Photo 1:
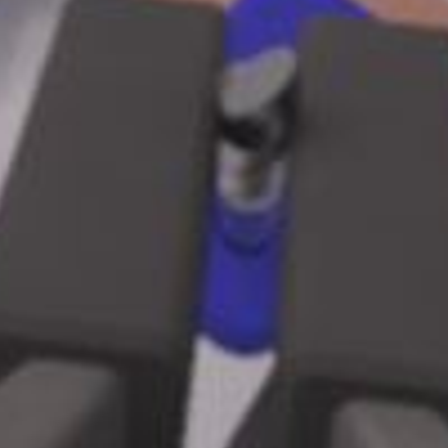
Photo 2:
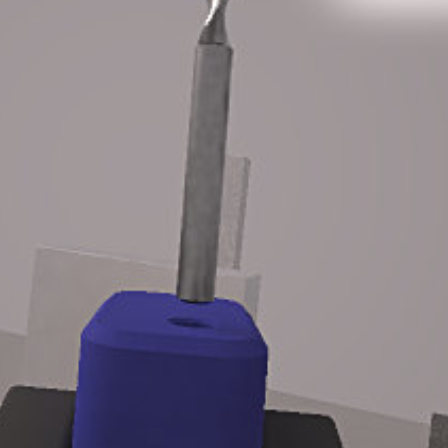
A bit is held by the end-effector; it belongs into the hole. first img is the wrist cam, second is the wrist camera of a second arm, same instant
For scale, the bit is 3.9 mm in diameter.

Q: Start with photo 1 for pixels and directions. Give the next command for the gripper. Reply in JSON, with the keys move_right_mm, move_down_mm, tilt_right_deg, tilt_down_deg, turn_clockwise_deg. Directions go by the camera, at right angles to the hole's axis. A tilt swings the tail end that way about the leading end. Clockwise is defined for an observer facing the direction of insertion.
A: {"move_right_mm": 0.0, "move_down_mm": 0.0, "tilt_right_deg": 0, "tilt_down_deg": 0, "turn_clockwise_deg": 0}
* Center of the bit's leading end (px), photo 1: [247, 220]
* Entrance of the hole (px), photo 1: [247, 223]
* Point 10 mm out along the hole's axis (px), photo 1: [248, 208]
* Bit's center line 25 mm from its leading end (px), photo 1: [250, 177]
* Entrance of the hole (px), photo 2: [193, 322]
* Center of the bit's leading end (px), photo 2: [194, 301]
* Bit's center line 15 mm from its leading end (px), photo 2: [206, 151]
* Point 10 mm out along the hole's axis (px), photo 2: [201, 222]
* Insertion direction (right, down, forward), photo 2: [-0.08, 1.00, -0.03]
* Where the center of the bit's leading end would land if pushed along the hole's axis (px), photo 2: [193, 322]
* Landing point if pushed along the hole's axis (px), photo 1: [246, 223]
